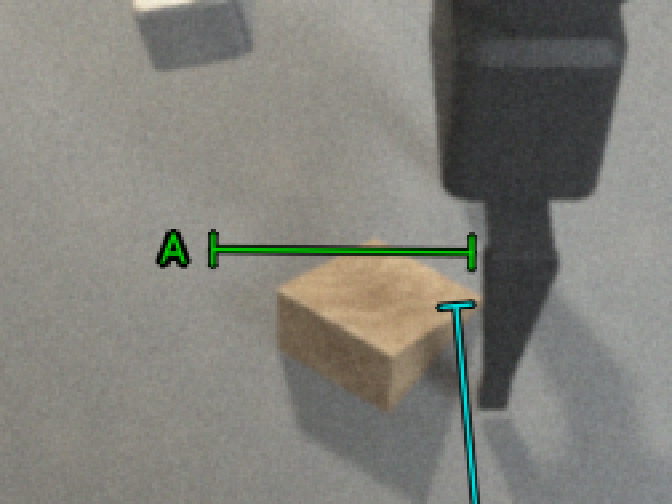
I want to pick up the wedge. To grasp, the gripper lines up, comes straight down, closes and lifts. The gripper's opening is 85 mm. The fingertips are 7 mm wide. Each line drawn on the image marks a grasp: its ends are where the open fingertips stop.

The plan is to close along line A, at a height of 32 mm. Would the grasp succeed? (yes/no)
no
